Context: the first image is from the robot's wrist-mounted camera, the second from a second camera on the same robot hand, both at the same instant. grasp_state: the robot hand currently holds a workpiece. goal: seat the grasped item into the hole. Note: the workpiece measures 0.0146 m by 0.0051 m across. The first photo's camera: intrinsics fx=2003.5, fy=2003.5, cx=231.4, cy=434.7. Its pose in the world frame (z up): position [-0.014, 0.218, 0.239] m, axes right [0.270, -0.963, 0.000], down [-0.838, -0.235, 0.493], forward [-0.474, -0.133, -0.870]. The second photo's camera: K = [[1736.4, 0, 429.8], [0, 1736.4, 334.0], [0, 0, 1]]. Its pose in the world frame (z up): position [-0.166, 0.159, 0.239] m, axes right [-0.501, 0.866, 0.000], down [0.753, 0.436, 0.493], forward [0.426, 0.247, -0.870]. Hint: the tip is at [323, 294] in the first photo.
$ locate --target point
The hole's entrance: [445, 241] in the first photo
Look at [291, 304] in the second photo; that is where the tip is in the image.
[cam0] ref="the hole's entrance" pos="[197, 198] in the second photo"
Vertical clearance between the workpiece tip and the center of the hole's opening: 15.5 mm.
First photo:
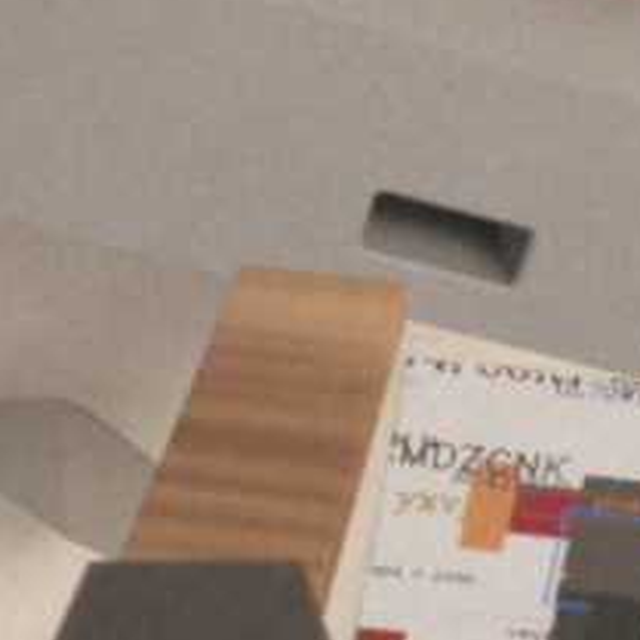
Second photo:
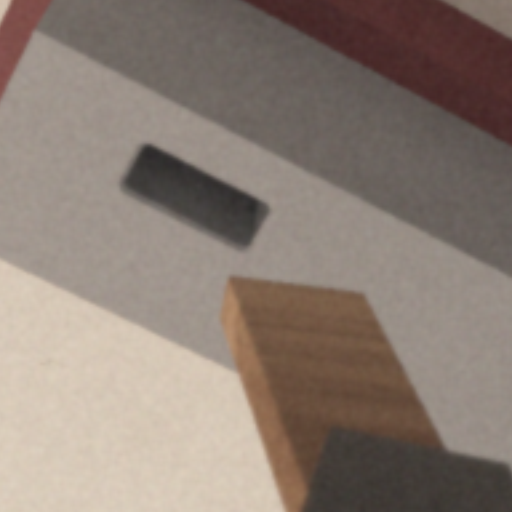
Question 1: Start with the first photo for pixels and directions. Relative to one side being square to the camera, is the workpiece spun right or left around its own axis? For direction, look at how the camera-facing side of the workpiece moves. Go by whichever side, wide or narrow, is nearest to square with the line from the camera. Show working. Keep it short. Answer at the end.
Across its tip, its midline runs from [246, 285] to [401, 302]
Square to the camera, that would run from [249, 268] to [398, 319]
So it's rolled about 15° left
So: Left
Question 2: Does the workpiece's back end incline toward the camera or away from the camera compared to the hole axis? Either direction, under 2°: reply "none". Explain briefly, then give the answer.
Tip at [323, 294]
30 mm back along its center line: [250, 506]
If it were straight, that would be at [339, 468]
The difference has a component of 29.9 px away from the camera
At about 11.5 px/mm, that's 29.9 / 11.5 = 2.6 mm
Its back end leans asin(2.6 / 30) = 5° that way, so its tip points toward the camera
So: Away
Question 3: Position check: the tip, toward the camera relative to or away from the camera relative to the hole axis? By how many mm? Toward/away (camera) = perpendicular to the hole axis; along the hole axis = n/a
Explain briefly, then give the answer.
The first photo: tip at [323, 294], hole at [445, 241]
The second photo: tip at [291, 304], hole at [197, 198]
Let g be the gap along the axis, d the offset away from the first photo's camera, and s the offset to the right in the first photo
s ≈ -11.6 mm
In the first photo it looks 2.0 mm out along the axis: 0.42 g + 0.91 d + 0.07 s = 2.0
In the second photo it looks 8.0 mm out along the axis: 0.44 g - 0.87 d + 0.21 s = 8.0
Solving: g = 15.6 mm, d = -4.1 mm
So: Toward, 4.1 mm
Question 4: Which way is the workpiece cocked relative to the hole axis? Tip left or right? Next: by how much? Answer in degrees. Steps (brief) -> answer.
Tip at [323, 294]
30 mm back along its center line: [250, 506]
If it were straight, that would be at [339, 468]
The difference has a component of 95.5 px left
At about 13.36 px/mm, that's 95.5 / 13.36 = 7.1 mm
Its back end leans asin(7.1 / 30) = 14° that way, so its tip points right
So: Right, 14°
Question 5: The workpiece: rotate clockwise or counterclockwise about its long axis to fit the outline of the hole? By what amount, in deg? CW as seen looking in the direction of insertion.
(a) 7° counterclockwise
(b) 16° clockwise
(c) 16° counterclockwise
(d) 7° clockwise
b
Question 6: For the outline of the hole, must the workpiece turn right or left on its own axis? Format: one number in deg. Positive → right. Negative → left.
16
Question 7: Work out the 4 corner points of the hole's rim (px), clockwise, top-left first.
[376, 192], [534, 233], [512, 290], [357, 249]
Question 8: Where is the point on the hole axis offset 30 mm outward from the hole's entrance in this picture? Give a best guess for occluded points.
[479, 392]
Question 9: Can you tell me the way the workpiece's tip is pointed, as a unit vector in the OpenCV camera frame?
[0.22, -0.59, 0.78]
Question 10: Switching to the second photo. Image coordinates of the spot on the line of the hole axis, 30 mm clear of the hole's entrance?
[160, 332]
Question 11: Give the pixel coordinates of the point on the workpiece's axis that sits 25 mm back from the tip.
[339, 414]
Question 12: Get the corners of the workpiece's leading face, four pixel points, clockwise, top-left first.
[231, 277], [359, 294], [350, 330], [223, 315]
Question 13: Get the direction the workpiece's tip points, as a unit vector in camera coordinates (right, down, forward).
[-0.24, -0.42, 0.88]
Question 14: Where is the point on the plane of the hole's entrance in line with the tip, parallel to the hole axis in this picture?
[301, 238]
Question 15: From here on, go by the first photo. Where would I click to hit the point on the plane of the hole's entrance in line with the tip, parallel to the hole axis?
[316, 222]
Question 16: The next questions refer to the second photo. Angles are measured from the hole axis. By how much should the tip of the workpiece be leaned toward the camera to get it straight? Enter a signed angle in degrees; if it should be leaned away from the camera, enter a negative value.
7°
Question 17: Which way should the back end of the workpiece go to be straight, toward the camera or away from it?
Away from the camera, by 7°.
